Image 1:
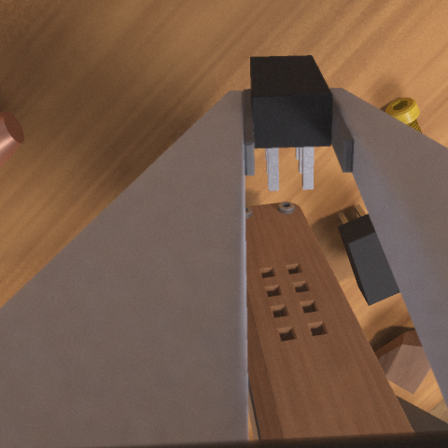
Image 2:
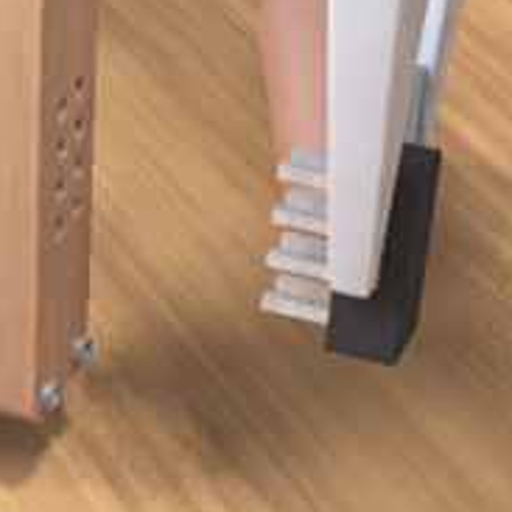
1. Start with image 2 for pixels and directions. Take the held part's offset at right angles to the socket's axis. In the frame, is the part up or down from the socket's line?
It's down from the line in the frame.
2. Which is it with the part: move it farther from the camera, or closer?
Move it closer to the camera, 2.5 mm.
